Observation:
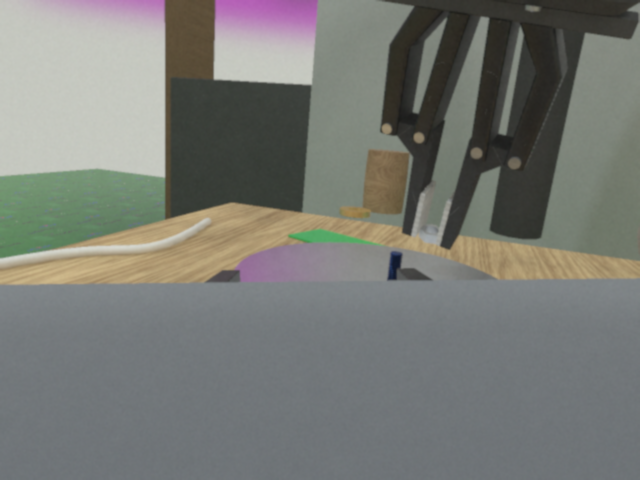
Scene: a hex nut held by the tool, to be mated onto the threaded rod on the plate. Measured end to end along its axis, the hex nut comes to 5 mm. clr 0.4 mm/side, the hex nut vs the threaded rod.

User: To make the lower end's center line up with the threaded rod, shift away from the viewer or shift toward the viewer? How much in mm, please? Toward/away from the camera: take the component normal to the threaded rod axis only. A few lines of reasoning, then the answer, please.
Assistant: Lower end at [429, 238], threaded rod at [396, 252]
Gap along the axis ≈ 4.1 mm
Pushed straight on, it lands at [428, 245]
Its miss has a component of 11.0 px away from the viewer
Scale that way ≈ 0.49 px/mm
Offset = 11.0 / 0.49 = 22.4 mm
Answer: Toward, 22.4 mm

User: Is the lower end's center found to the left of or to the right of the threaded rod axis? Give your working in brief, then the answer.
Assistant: Lower end at [429, 238], threaded rod at [396, 252]
Gap along the axis ≈ 4.1 mm
Pushed straight on, it lands at [428, 245]
Its miss has a component of 30.4 px to the right
Scale that way ≈ 2.11 px/mm
Offset = 30.4 / 2.11 = 14.4 mm
Answer: Right

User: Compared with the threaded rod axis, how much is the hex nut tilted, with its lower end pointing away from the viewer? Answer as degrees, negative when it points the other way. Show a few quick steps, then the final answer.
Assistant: If it were straight, the hex nut would be seen about 78° from end-on
It's seen about 57° from end-on
Its top leans 78 - 57 = 21° toward the viewer, so its lower end points away from the viewer
Answer: 21

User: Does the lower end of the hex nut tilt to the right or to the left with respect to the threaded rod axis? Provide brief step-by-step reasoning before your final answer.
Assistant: Lower end at [429, 238]
10 mm back along its center line: [433, 221]
If it were straight, that would be at [432, 218]
The difference has a component of 1.5 px to the right
At about 2.08 px/mm, that's 1.5 / 2.08 = 0.7 mm
Its top leans asin(0.7 / 10) = 4° that way, so its lower end points to the left
Answer: Left

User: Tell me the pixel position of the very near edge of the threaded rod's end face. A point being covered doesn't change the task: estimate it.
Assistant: [396, 254]

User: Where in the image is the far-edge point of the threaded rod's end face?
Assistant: [397, 251]

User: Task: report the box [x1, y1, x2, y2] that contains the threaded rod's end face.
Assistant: [390, 251, 402, 254]

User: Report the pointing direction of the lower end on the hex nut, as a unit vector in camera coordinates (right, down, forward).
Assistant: [-0.07, 0.81, 0.58]

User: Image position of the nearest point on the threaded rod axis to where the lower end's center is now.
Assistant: [397, 244]

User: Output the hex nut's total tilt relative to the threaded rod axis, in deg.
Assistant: 22°

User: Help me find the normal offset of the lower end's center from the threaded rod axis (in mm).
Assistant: 26.5 mm
